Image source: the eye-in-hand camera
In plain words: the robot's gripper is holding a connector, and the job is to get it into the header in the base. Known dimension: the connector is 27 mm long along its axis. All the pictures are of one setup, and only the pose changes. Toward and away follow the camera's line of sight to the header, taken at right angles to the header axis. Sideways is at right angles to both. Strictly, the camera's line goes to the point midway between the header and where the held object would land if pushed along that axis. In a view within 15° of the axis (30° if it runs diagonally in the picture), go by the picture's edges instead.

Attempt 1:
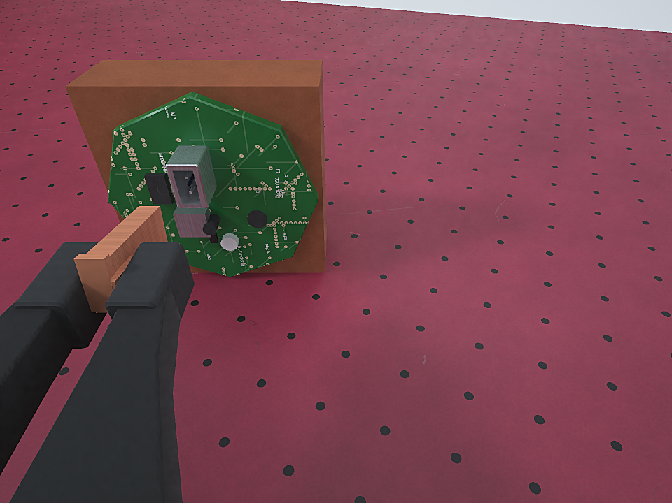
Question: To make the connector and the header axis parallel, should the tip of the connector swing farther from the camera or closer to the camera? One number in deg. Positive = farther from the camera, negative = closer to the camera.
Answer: -9

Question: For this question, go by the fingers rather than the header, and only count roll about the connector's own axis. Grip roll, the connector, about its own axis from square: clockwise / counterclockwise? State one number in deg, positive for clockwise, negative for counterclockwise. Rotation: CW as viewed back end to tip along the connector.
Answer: 0
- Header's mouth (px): (187, 187)

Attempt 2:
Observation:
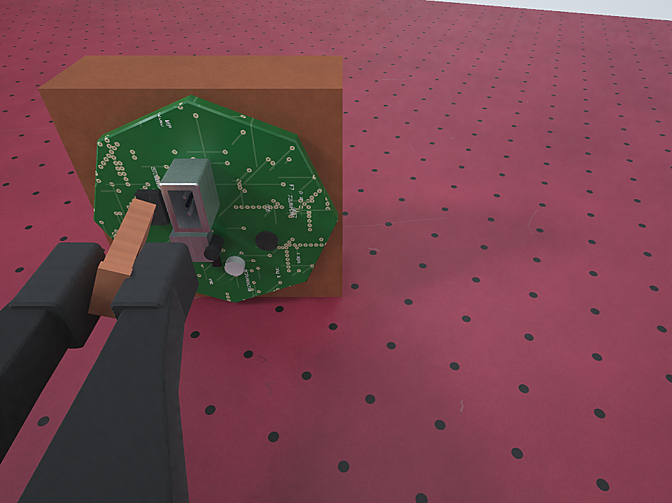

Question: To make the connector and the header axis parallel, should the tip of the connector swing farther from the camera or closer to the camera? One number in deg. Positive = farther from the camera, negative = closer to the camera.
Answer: -8

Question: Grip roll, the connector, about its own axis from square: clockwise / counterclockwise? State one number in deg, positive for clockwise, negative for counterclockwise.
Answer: 26
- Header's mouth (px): (185, 209)

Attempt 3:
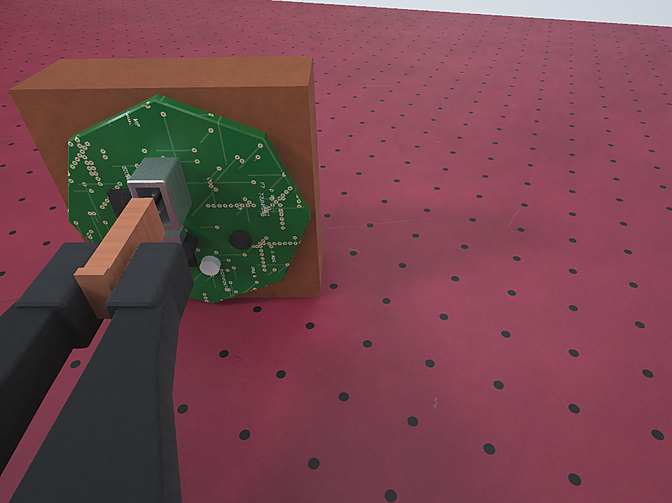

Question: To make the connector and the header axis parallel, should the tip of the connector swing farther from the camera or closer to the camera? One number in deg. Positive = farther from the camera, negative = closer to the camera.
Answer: 0

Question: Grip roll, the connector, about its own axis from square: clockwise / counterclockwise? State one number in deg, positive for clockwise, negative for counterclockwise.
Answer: -1
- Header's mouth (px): (154, 207)

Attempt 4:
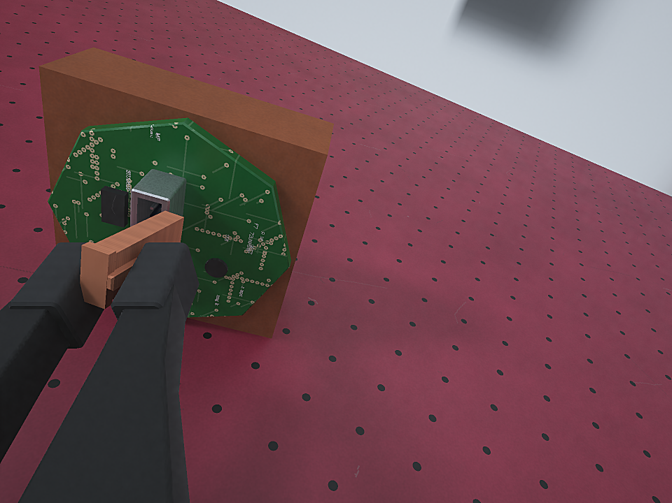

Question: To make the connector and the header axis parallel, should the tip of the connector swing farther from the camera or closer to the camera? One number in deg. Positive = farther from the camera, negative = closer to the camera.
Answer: -5

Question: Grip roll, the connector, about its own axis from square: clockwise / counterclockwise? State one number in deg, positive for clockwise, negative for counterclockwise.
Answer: 16
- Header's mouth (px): (148, 219)

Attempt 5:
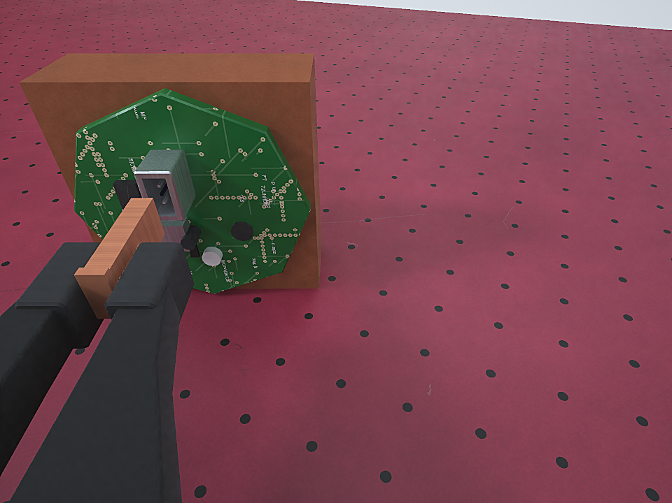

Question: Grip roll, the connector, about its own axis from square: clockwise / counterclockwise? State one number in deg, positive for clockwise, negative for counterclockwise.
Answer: 0
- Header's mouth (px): (159, 197)

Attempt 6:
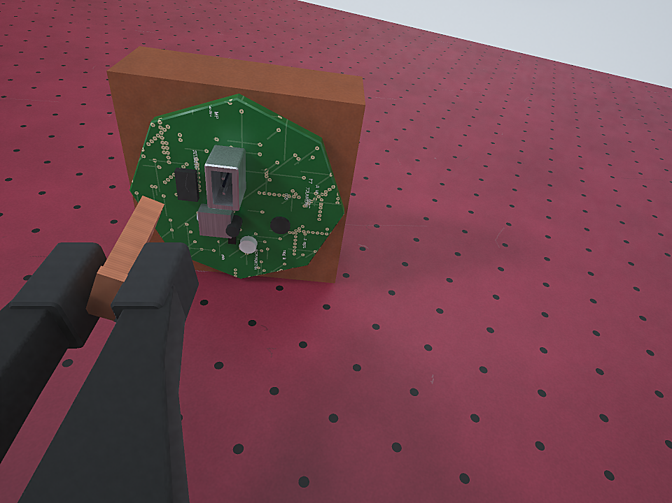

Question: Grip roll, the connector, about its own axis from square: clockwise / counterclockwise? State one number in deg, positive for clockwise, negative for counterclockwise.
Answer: 30
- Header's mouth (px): (222, 189)
